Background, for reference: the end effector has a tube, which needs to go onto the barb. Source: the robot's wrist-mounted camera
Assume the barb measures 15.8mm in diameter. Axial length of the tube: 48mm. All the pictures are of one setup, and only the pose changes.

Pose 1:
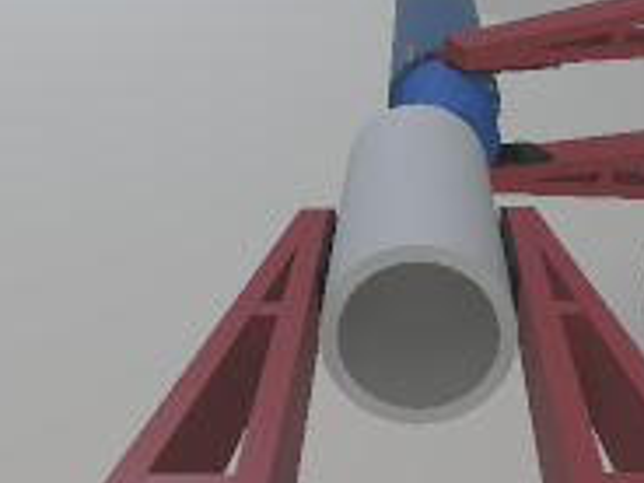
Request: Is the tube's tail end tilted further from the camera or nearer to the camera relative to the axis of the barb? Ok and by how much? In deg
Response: 0°

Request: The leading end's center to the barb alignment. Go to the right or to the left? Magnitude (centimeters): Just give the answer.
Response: 0.5 cm right

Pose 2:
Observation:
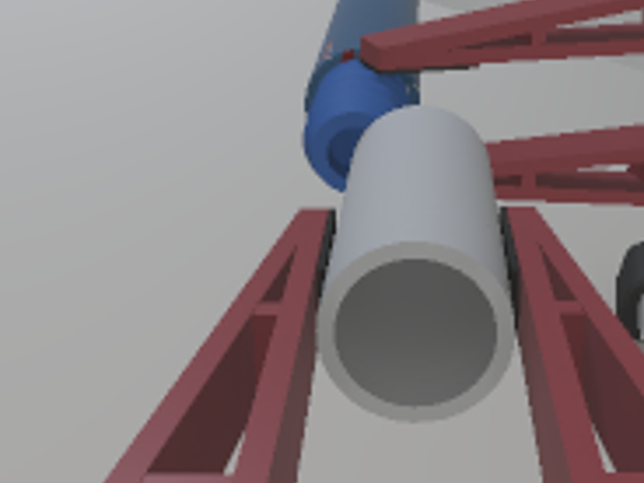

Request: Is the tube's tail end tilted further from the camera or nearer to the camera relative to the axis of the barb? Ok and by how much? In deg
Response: 1° nearer

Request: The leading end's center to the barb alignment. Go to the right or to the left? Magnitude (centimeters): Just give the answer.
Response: 1.0 cm left

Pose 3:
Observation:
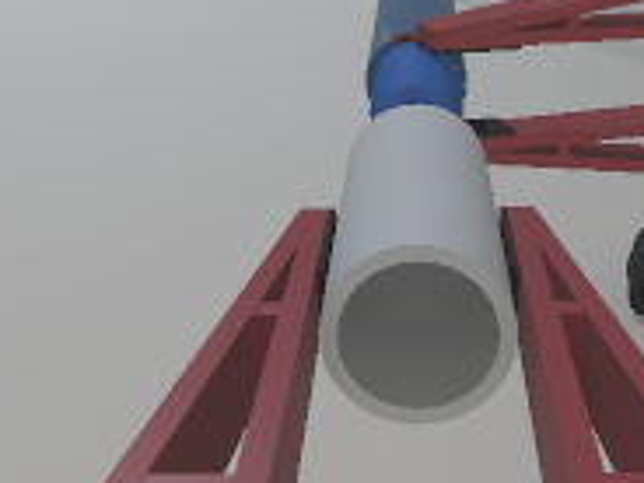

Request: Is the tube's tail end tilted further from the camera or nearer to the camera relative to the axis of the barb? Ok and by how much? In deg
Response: 0°

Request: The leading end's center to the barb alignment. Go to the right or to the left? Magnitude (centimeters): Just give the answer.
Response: 0.0 cm

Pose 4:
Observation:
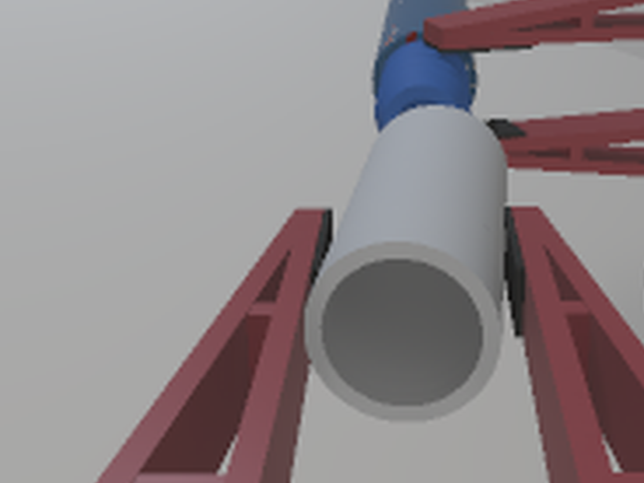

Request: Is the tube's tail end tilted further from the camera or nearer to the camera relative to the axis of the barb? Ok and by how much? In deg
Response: 0°

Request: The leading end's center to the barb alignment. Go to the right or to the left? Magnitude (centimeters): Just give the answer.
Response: 0.2 cm left
